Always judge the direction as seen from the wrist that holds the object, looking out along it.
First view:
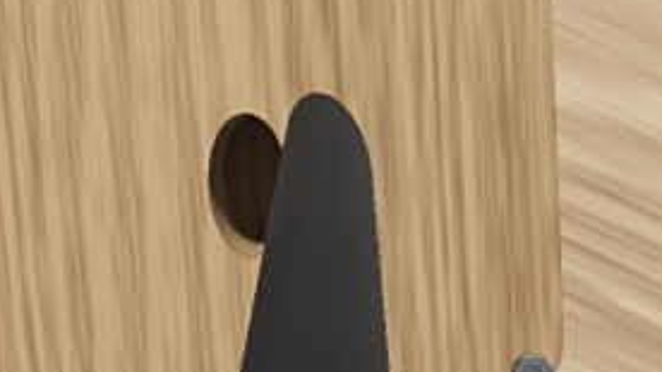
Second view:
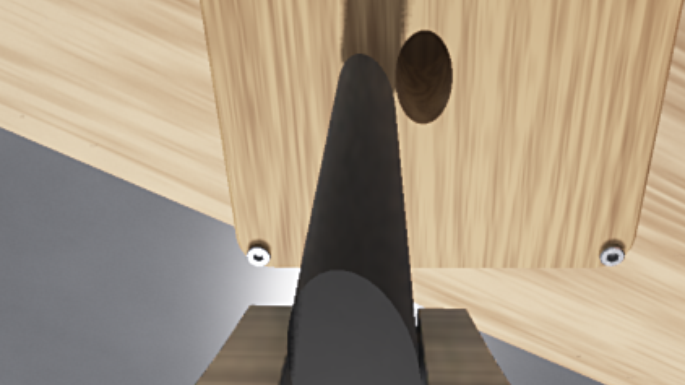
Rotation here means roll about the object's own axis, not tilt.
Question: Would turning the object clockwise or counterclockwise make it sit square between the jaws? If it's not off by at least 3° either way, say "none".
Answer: clockwise
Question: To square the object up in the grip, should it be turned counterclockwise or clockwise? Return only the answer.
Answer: clockwise
